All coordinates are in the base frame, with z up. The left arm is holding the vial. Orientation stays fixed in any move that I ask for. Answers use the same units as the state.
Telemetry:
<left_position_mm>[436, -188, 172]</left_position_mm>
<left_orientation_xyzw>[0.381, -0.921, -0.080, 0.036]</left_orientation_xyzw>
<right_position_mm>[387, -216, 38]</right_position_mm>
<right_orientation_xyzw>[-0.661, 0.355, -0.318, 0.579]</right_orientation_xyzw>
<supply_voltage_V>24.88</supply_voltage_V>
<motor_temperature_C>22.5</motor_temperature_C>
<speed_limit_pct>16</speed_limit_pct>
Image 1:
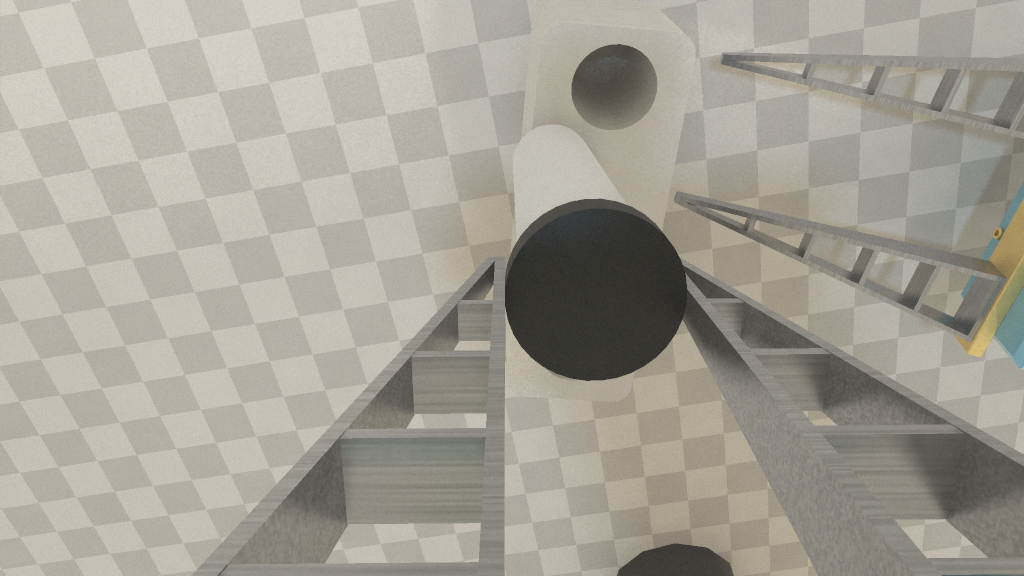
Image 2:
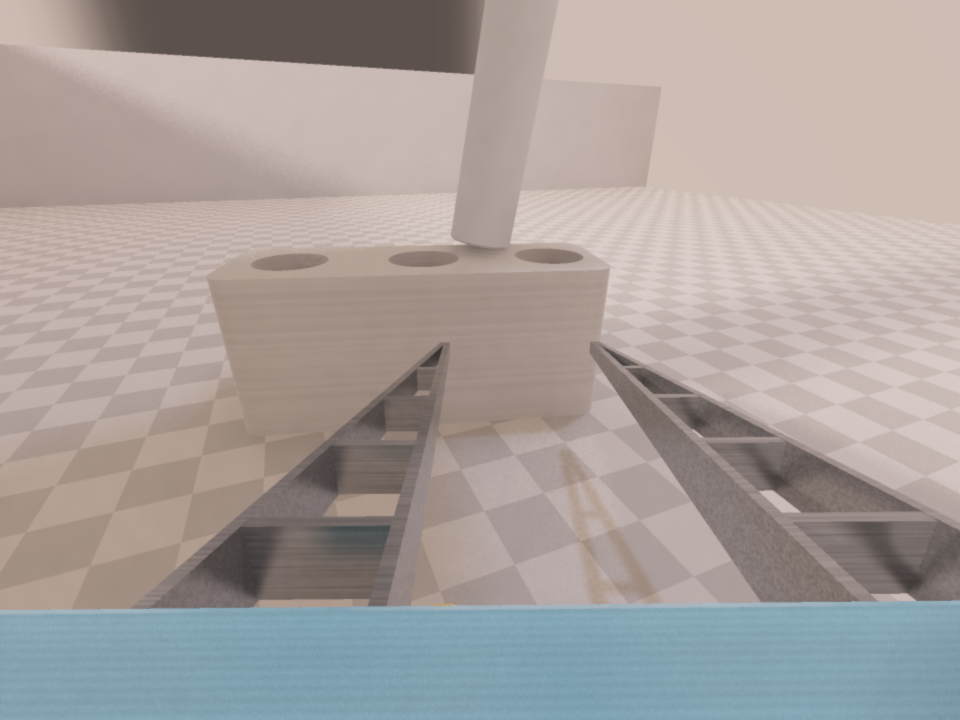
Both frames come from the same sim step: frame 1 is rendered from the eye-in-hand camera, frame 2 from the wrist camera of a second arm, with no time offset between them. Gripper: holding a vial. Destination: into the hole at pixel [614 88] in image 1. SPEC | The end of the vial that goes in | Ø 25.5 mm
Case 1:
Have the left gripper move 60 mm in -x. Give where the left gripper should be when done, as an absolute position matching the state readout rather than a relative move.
[376, -188, 172]
